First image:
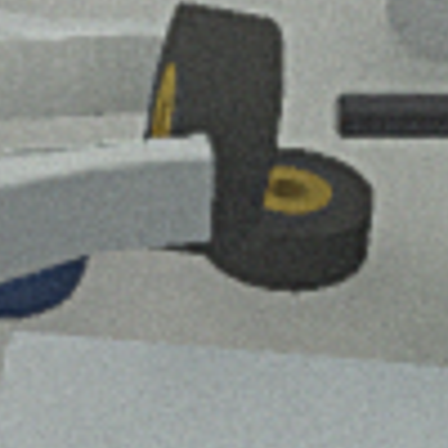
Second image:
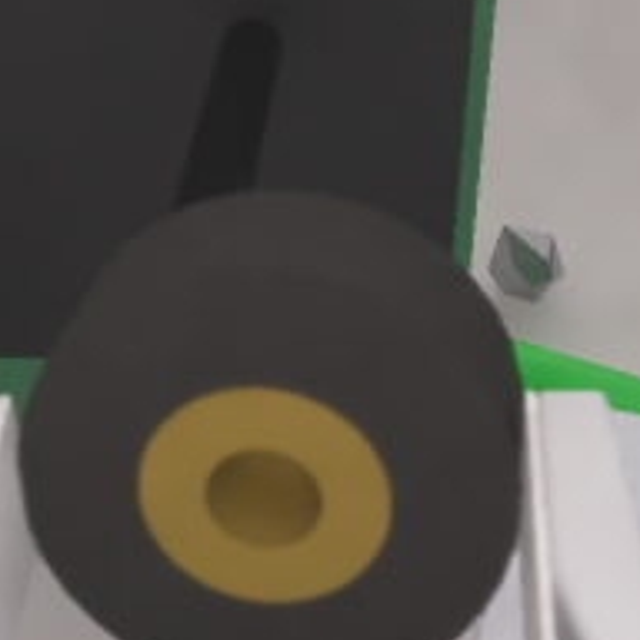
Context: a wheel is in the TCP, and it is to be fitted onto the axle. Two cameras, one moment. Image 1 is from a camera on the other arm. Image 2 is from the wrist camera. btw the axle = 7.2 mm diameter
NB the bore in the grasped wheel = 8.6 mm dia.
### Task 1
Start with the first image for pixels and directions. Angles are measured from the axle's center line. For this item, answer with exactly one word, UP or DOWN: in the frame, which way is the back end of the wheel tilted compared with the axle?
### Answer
UP
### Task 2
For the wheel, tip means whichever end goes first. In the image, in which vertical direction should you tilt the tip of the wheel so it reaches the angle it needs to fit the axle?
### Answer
Up
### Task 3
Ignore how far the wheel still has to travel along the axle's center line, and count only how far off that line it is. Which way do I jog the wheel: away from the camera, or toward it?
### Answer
away
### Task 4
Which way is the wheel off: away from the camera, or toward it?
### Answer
toward
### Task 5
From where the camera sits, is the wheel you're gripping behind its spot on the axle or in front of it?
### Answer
In front
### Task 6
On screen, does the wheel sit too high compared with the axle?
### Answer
No
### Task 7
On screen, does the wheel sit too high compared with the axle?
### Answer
No
